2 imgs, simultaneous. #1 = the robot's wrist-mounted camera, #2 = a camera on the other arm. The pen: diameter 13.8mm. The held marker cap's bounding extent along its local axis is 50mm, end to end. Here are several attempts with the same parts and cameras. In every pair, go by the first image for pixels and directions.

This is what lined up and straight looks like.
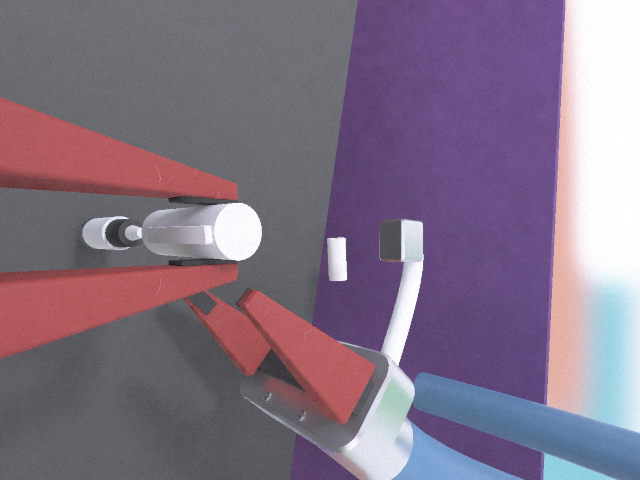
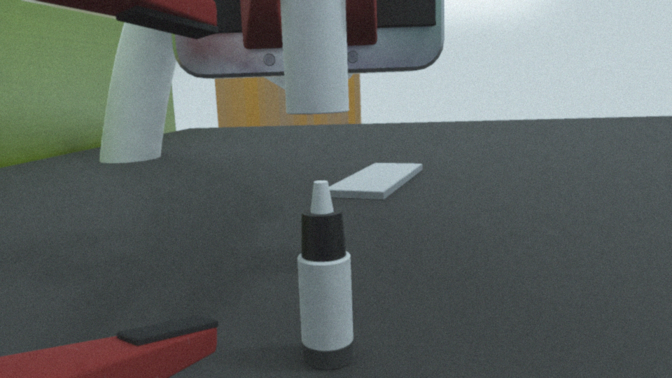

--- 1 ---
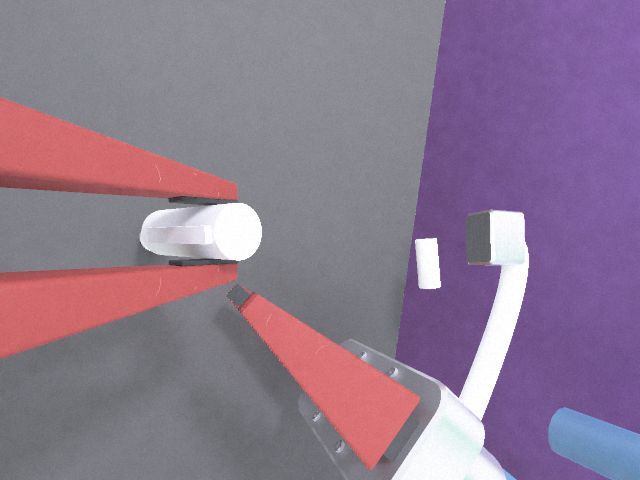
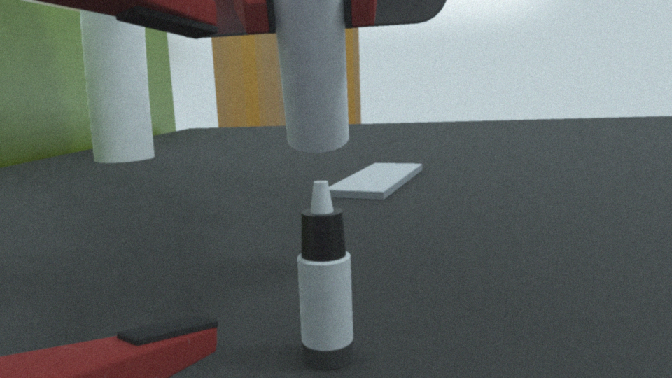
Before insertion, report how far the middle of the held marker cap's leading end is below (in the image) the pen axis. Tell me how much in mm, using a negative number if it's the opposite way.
+0.2

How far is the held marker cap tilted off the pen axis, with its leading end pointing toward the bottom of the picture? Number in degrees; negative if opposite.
-1

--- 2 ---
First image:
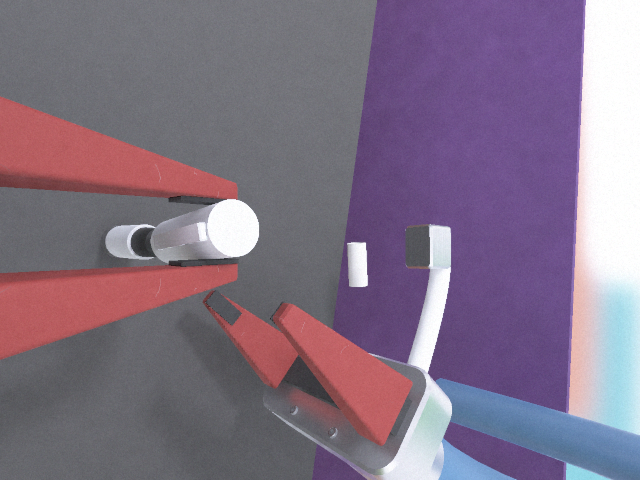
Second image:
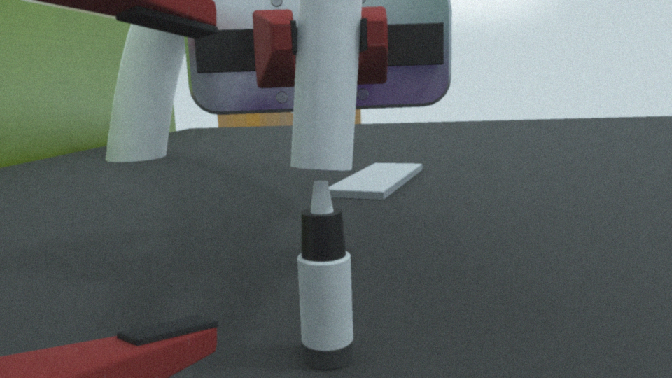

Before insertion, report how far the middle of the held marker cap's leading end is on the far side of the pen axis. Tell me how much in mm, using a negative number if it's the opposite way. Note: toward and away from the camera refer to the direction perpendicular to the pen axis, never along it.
-0.3

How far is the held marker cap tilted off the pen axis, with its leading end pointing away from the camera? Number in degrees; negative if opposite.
+5

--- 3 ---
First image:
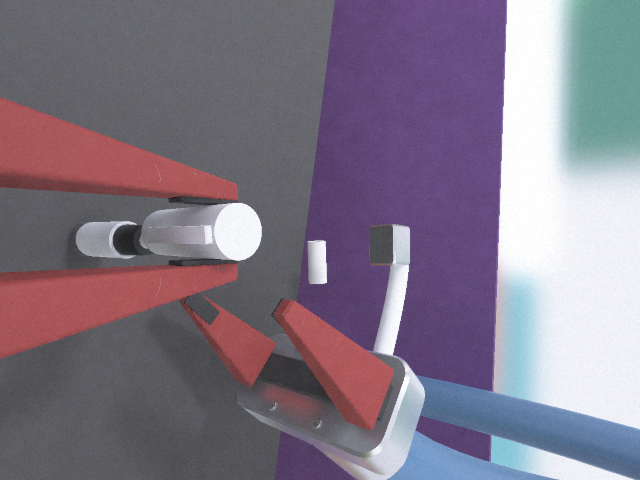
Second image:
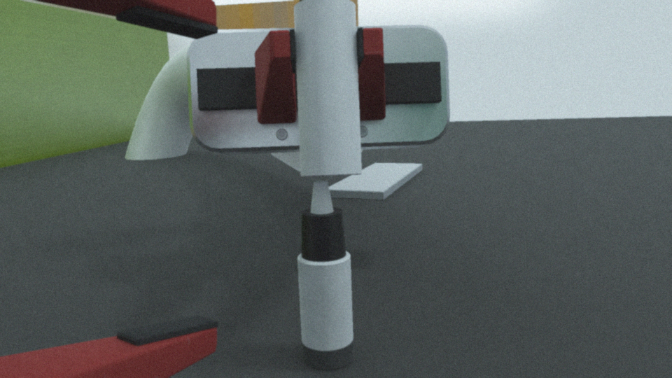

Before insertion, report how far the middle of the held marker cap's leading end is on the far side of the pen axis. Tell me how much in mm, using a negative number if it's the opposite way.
+0.1

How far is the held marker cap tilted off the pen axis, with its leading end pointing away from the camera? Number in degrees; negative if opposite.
+10
